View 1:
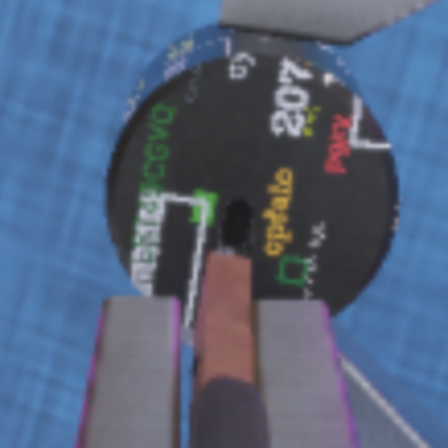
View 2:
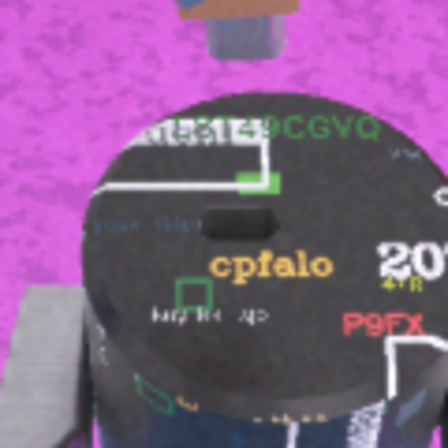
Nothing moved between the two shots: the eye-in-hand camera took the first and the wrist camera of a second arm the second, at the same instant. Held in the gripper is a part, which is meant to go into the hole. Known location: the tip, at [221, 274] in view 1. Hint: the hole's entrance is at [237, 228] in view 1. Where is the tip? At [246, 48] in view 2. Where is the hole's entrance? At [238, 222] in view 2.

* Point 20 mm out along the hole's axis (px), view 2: [246, 68]
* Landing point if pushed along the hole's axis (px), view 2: [239, 205]
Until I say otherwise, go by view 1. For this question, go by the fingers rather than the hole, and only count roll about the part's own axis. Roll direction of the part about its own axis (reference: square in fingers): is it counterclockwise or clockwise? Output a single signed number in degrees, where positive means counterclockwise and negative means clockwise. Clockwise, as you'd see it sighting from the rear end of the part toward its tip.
-8
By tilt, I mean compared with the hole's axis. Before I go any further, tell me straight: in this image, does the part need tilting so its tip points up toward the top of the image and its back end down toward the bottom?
No
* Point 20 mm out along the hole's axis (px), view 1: [239, 277]
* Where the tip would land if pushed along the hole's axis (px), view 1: [221, 225]
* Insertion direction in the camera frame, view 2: [0.00, 0.64, 0.76]
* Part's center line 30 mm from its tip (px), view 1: [220, 412]
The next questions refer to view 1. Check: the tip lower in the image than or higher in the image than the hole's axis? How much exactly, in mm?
Higher, 0.4 mm
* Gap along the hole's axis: 20.2 mm
